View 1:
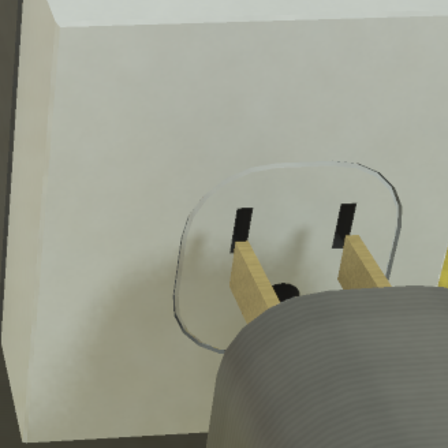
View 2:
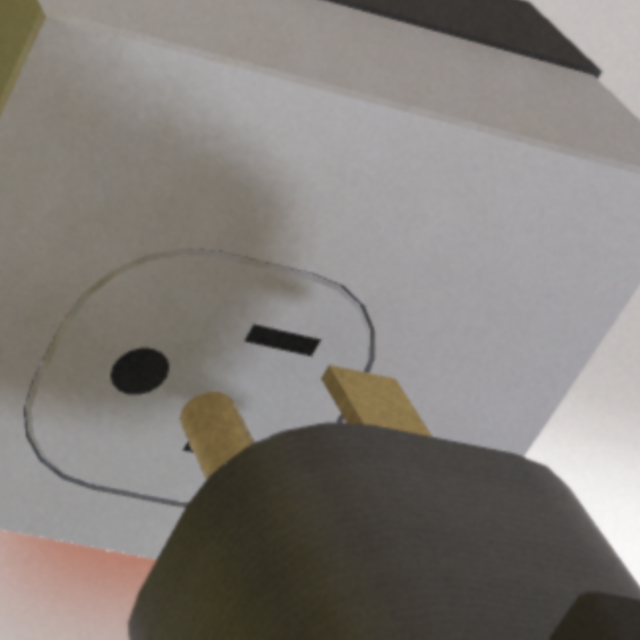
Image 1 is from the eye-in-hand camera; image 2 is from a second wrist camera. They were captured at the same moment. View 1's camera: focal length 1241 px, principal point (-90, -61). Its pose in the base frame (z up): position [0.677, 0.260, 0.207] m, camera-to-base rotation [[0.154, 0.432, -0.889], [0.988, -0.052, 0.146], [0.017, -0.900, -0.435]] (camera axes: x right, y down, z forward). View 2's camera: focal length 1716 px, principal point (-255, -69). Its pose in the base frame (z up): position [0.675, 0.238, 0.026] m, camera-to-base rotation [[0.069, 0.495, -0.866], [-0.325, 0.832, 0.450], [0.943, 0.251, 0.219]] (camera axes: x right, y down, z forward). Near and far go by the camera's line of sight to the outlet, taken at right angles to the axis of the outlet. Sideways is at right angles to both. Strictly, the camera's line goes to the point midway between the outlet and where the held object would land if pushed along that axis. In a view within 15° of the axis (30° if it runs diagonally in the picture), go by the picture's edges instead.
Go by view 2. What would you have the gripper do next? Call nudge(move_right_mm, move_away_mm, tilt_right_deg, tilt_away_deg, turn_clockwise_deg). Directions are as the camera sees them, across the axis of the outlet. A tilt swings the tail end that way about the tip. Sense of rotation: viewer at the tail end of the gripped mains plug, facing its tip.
nudge(-3.8, 0.7, 0, 0, 1)
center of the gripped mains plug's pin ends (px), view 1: (286, 293)
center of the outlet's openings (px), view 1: (286, 262)
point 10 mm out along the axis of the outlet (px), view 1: (318, 320)
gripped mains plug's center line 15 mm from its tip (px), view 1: (338, 392)
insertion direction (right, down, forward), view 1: [-0.09, -0.43, 0.90]
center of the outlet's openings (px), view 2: (199, 384)
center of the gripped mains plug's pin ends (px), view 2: (268, 422)
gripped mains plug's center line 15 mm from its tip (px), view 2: (341, 561)
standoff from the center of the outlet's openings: 7.7 mm
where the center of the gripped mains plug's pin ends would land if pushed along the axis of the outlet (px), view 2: (236, 361)
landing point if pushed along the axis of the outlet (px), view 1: (263, 249)
